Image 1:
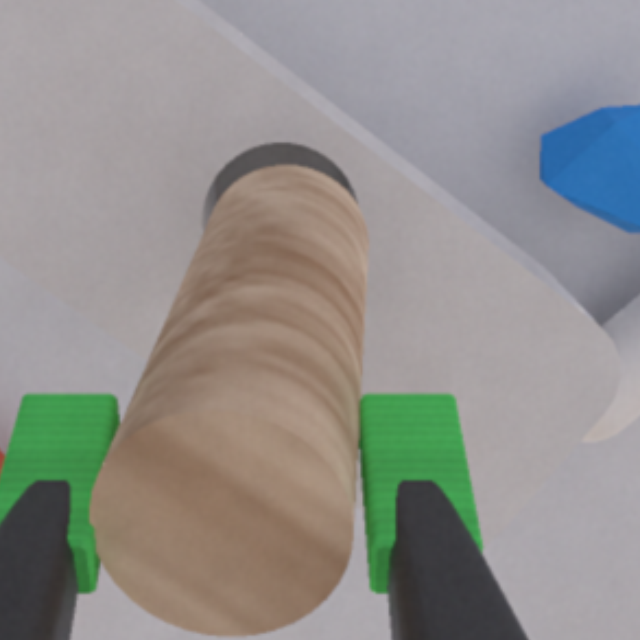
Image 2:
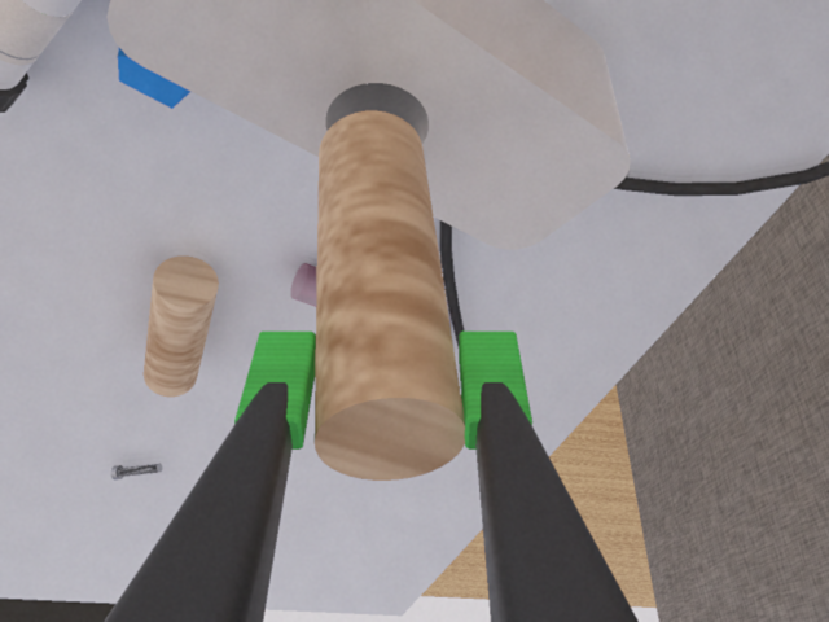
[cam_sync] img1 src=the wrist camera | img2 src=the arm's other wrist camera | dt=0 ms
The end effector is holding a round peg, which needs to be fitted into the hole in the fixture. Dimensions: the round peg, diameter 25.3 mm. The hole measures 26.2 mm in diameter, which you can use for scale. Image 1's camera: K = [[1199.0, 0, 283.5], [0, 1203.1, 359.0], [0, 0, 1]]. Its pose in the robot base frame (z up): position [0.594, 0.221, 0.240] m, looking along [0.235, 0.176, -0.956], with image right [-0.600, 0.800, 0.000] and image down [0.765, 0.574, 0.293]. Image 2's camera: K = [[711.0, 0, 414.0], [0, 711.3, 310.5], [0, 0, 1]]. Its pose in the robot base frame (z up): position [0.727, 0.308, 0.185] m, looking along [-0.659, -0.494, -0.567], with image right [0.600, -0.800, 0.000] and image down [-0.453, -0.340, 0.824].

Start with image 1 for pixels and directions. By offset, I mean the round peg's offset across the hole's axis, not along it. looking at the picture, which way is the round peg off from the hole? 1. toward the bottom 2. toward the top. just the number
1
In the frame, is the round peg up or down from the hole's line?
It's down from the line in the frame.
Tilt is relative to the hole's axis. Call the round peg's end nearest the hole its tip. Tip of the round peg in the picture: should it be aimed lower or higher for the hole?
lower
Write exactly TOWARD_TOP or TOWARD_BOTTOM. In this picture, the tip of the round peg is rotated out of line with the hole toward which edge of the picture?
TOWARD_TOP
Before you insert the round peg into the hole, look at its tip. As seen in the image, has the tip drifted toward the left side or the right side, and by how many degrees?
The right side, 5 degrees
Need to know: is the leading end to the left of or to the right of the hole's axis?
right
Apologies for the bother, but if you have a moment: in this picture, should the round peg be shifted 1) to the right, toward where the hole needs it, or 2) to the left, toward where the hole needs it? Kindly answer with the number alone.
2
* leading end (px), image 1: (287, 244)
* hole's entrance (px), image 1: (281, 222)
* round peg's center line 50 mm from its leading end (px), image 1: (254, 386)
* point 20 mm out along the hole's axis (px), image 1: (280, 247)
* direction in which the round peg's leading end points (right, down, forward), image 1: [0.08, -0.42, 0.90]
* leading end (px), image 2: (371, 156)
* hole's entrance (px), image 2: (377, 125)
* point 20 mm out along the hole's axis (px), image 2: (374, 182)
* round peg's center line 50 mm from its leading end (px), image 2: (381, 308)
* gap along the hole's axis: 13 mm
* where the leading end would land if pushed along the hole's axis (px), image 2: (373, 121)
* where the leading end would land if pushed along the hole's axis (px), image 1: (287, 229)
